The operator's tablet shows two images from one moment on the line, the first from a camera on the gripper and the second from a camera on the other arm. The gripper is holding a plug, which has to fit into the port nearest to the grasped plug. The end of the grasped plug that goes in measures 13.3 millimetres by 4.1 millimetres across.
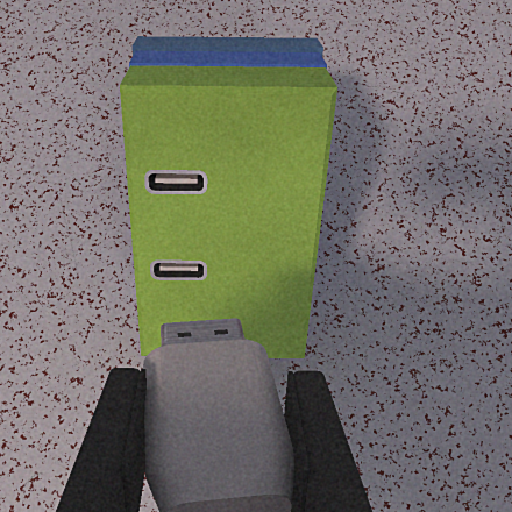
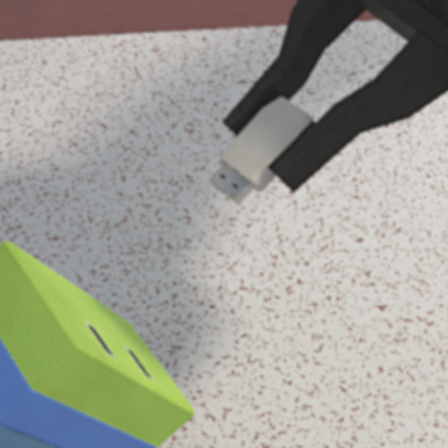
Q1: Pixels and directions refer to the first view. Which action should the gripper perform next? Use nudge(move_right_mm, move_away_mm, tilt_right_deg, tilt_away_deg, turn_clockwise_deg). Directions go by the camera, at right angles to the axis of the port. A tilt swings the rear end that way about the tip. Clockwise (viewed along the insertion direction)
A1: nudge(-8.2, 1.7, -8, -2, 0)
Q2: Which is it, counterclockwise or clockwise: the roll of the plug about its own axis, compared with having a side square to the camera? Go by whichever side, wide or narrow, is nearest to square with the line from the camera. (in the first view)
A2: clockwise
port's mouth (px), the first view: [176, 182]
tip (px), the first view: [200, 329]
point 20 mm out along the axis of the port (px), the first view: [169, 219]
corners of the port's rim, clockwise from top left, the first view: [148, 173], [203, 173], [203, 191], [149, 190]
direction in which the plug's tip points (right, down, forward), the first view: [-0.11, -0.57, 0.81]
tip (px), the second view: [223, 192]
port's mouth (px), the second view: [100, 339]
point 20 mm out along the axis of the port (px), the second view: [145, 297]
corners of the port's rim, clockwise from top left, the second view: [86, 323], [93, 327], [114, 356], [107, 352]
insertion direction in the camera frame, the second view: [-0.71, 0.66, 0.25]
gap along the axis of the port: 59.8 mm
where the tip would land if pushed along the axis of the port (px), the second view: [87, 322]
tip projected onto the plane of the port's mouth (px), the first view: [208, 179]
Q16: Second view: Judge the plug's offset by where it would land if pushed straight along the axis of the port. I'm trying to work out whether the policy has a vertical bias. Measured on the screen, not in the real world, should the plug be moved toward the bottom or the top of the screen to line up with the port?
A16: Bottom
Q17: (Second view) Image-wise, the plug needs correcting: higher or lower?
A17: Lower
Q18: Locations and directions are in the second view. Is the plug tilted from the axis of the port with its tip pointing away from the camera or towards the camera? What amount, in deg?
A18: towards, 6.6°
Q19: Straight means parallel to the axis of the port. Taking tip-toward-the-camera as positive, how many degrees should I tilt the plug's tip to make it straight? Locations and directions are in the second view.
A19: -6.6 degrees
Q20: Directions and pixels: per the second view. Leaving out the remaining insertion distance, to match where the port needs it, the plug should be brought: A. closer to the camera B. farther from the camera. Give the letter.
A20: A
